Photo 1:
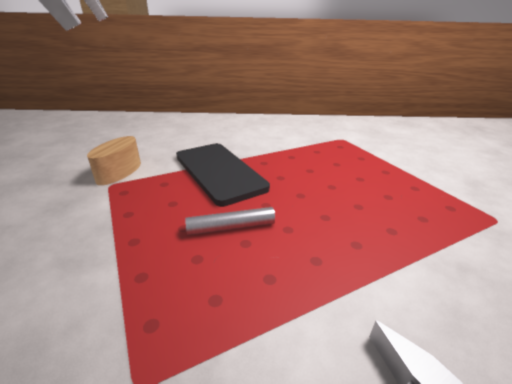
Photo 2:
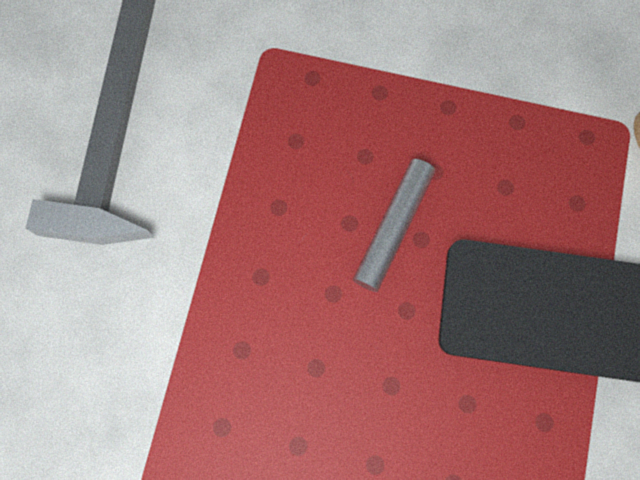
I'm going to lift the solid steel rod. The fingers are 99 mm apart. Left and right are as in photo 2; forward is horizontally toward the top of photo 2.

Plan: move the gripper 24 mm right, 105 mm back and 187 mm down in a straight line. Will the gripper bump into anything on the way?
Yes
